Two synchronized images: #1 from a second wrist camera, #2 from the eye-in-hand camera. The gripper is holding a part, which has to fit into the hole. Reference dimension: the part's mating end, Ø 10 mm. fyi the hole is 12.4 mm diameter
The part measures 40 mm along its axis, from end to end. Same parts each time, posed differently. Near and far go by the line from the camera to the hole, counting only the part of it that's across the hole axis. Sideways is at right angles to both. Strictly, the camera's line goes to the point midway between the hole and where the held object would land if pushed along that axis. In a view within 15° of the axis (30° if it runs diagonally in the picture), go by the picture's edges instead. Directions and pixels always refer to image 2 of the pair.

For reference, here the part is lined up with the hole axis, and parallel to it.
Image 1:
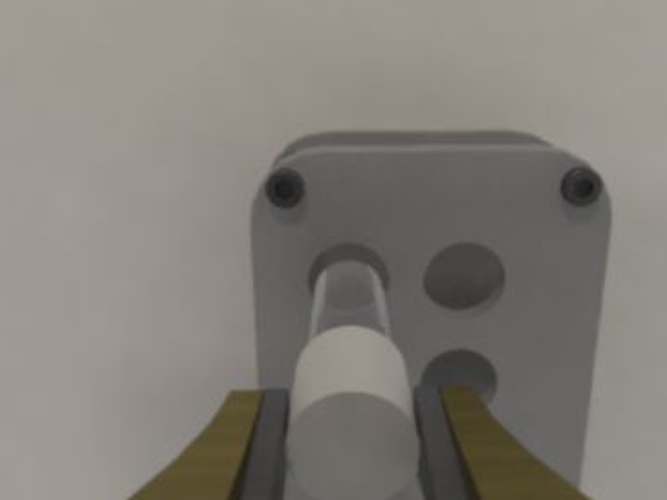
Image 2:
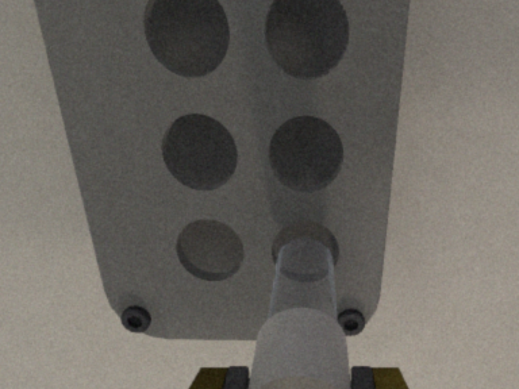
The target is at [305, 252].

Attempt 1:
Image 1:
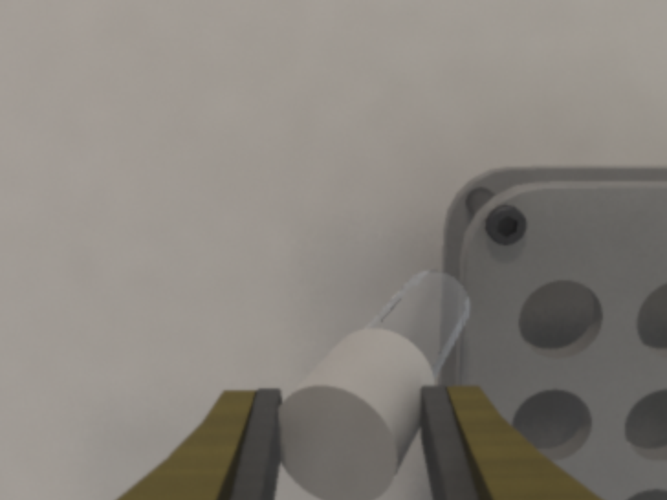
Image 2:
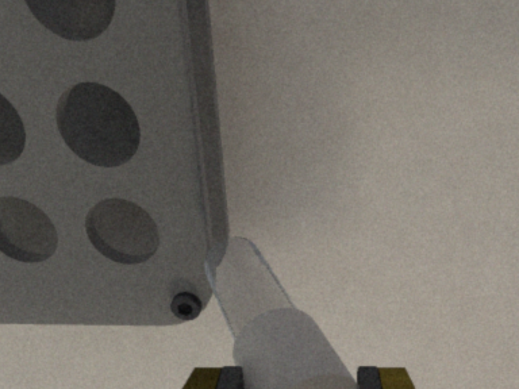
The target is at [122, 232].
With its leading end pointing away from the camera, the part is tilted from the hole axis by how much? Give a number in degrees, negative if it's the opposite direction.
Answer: 12.1
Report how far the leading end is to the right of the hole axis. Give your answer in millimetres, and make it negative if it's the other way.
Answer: 18.2
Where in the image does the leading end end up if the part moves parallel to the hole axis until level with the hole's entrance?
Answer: [234, 254]
